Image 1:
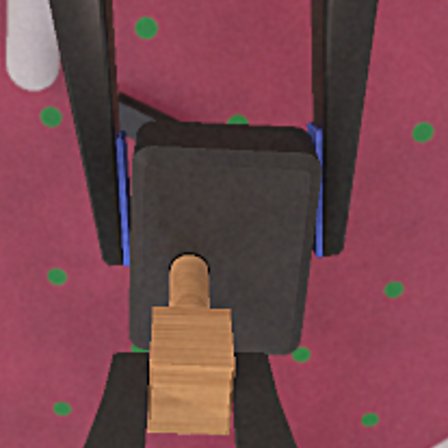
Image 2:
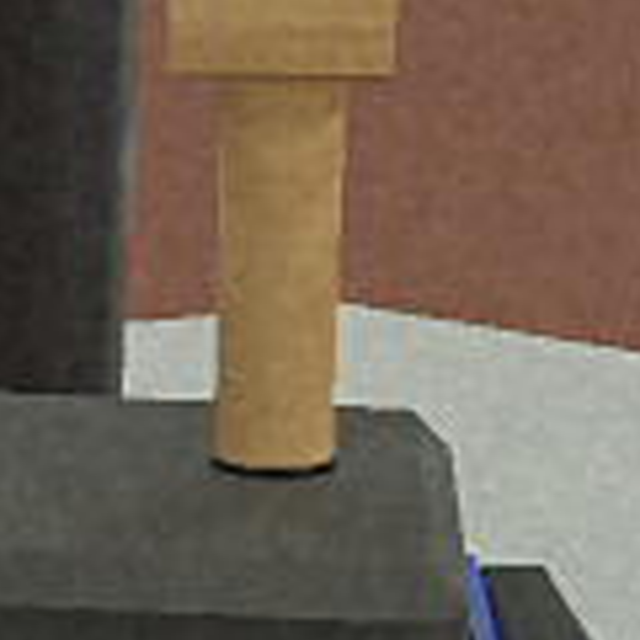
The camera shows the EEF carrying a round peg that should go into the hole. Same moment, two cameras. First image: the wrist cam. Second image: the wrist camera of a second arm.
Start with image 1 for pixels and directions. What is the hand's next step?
It's lined up and straight, so push it straight in.
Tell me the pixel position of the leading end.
(189, 271)
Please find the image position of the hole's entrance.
(189, 270)
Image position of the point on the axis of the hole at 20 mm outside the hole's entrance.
(189, 329)
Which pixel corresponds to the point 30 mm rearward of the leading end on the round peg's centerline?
(190, 366)
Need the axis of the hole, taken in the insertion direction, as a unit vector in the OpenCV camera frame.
[0.00, -0.45, 0.89]
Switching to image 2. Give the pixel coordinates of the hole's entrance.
(272, 464)
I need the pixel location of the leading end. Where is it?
(272, 453)
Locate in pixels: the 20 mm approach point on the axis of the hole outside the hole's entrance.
(284, 124)
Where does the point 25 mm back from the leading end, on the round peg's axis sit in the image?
(285, 23)
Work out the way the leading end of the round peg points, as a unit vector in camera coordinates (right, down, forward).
[-0.01, 0.95, 0.31]
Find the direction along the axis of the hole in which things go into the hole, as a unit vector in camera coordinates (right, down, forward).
[-0.02, 0.95, 0.30]
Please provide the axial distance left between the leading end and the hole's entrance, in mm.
1 mm
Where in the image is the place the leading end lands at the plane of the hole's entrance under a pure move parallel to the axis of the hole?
(272, 464)
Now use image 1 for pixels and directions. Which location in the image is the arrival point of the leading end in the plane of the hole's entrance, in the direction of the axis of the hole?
(189, 270)
